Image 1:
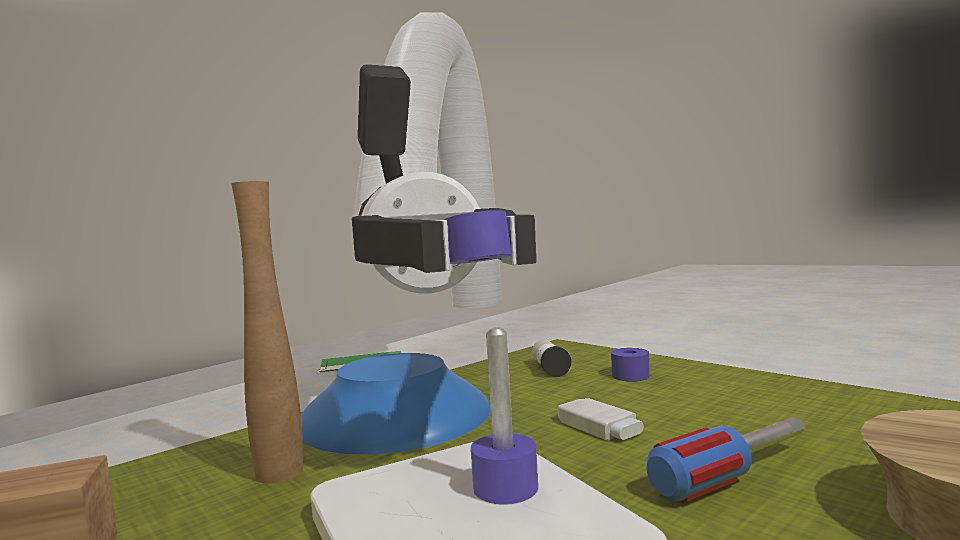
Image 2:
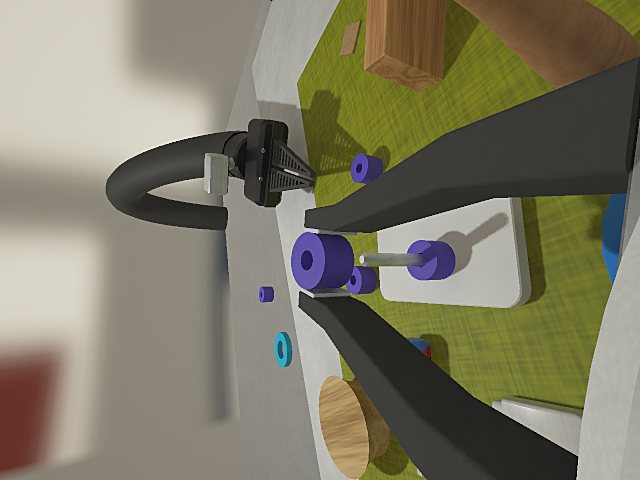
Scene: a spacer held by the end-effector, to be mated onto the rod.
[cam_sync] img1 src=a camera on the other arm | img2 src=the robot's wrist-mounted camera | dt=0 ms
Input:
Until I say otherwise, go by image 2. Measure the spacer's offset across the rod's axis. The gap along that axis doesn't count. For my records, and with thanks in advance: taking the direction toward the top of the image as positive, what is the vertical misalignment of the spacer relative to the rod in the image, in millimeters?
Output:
-1.0 mm
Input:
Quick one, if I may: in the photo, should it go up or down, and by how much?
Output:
Up, 1.0 mm
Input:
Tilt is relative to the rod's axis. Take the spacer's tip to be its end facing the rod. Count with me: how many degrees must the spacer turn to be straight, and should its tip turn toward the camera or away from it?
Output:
9 degrees, toward the camera.
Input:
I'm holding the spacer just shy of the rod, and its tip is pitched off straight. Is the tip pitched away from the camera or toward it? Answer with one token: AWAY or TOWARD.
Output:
AWAY
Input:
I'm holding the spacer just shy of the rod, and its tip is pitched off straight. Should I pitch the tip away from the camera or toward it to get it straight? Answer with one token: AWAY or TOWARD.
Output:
TOWARD
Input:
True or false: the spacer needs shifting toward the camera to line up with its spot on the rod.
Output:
False
